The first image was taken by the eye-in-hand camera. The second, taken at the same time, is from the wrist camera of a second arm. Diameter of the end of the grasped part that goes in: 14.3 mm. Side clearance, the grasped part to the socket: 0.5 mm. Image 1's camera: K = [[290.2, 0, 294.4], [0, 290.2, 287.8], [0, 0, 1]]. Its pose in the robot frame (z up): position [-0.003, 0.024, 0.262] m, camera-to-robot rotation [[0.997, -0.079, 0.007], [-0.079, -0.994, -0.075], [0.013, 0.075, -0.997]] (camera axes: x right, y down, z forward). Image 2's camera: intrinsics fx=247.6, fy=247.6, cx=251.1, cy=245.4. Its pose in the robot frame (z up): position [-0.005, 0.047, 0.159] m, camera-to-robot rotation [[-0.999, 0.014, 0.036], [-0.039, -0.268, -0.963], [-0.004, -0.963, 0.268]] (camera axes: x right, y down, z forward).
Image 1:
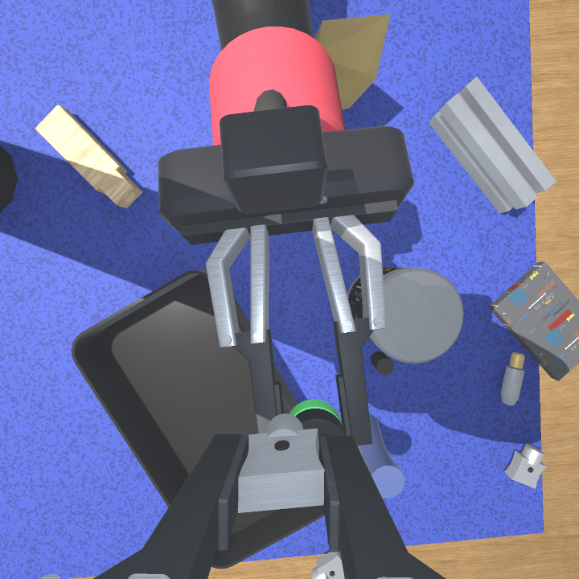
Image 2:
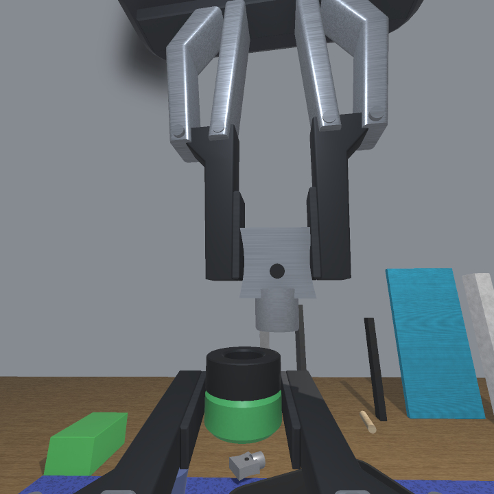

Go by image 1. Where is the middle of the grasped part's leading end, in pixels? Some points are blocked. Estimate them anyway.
(285, 431)
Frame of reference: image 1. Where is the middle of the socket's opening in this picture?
(317, 452)
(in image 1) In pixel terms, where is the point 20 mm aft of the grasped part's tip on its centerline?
(283, 462)
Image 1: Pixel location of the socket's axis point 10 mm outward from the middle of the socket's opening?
(319, 466)
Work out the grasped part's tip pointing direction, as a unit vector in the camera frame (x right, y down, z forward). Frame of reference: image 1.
[0.00, 0.00, 1.00]
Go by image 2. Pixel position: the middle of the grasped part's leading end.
(277, 329)
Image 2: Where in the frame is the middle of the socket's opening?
(243, 353)
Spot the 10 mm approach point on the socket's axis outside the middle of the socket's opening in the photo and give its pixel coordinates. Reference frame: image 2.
(243, 326)
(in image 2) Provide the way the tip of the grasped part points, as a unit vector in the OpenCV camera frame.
[0.00, 0.98, -0.19]
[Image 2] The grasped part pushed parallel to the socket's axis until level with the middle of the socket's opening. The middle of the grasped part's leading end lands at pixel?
(277, 365)
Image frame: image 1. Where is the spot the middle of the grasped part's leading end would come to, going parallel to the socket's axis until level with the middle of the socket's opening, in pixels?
(286, 418)
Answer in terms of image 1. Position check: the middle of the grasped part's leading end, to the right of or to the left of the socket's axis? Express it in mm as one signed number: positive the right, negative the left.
-13
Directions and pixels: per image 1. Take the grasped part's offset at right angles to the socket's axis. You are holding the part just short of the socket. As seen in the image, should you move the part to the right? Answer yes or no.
Yes
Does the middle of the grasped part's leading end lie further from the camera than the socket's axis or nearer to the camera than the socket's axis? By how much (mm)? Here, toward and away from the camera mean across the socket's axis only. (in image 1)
15 mm nearer
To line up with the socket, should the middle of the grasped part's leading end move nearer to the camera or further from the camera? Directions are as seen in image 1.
Further
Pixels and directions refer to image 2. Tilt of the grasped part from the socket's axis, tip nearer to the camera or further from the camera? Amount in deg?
0 degrees
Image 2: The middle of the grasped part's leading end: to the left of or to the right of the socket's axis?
Right
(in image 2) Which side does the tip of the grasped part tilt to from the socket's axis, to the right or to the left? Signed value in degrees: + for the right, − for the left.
0
